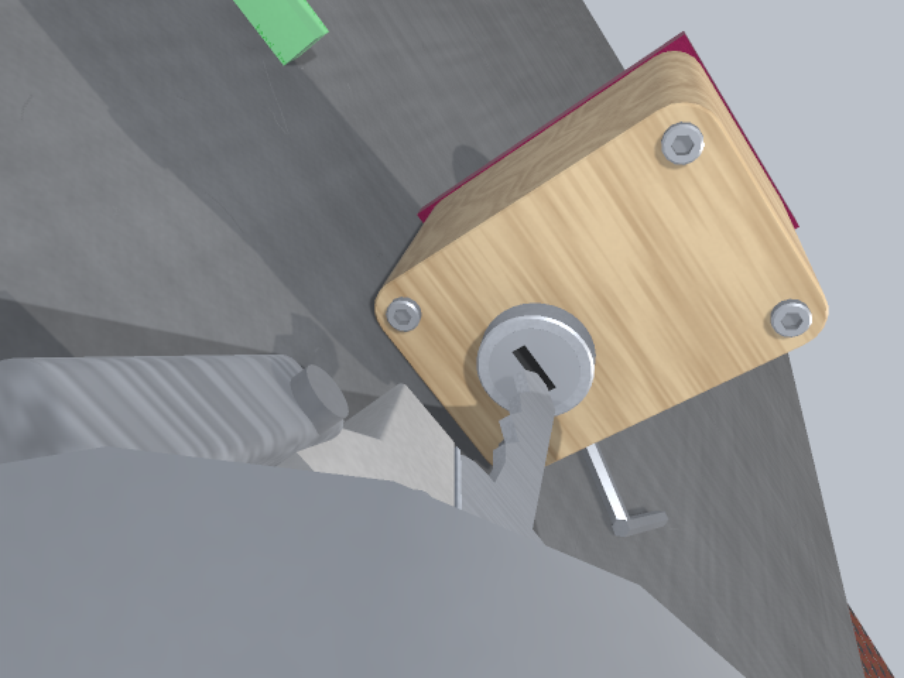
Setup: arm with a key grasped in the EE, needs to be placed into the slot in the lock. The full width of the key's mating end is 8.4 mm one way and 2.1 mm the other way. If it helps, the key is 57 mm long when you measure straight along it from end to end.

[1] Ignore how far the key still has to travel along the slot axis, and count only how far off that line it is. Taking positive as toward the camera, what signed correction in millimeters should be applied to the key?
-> +1 mm
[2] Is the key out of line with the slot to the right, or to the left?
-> right
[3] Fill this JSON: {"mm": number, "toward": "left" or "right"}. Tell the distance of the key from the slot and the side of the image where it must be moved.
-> {"mm": 1, "toward": "left"}
